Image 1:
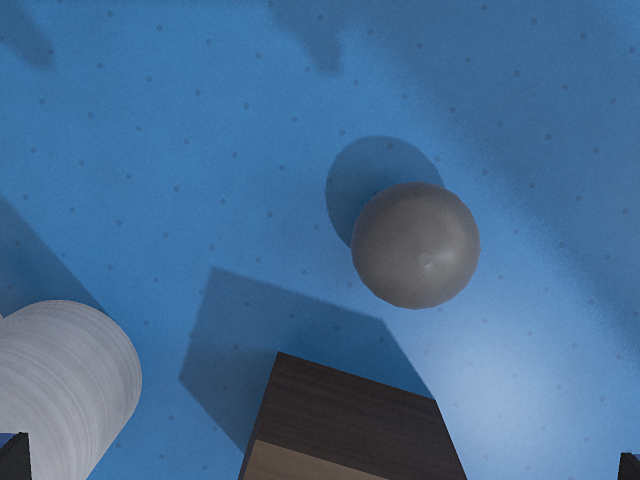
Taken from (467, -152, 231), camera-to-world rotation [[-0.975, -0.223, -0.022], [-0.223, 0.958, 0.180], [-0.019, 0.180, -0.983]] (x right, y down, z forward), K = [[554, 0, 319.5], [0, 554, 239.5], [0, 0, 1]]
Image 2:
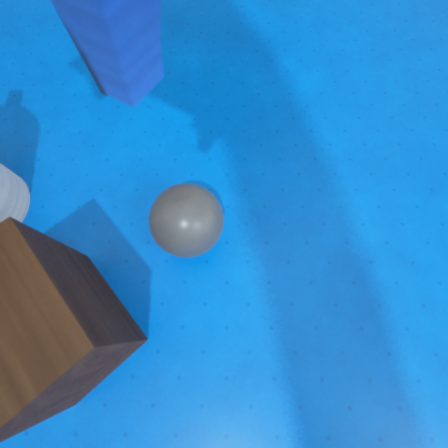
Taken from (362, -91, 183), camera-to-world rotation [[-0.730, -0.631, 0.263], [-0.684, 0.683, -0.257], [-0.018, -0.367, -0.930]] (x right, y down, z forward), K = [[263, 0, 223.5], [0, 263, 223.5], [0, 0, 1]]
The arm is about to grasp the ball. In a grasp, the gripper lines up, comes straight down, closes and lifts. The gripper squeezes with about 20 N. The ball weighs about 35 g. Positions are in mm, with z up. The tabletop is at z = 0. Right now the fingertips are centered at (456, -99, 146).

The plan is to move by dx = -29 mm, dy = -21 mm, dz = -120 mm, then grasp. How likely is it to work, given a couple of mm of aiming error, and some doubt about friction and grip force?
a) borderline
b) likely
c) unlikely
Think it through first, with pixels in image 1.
Open fingertips: (284, 242) and (546, 249)
Their height above the table: 26 mm
Way in: clear.
The fingers overlap it by 22 mm from their tips.
Width at the pads: 47 mm
Once gripped, the pads press on it about 10° from head-on.
Weight: about 35 g
Center of mass: (414, 245), 0 mm horizontally from the middle of where it's gripped
The pads can hold that.
Answer: b

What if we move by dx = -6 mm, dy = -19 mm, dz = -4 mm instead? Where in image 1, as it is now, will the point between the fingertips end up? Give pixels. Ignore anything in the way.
(383, 357)

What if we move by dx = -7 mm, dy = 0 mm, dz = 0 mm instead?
(359, 474)
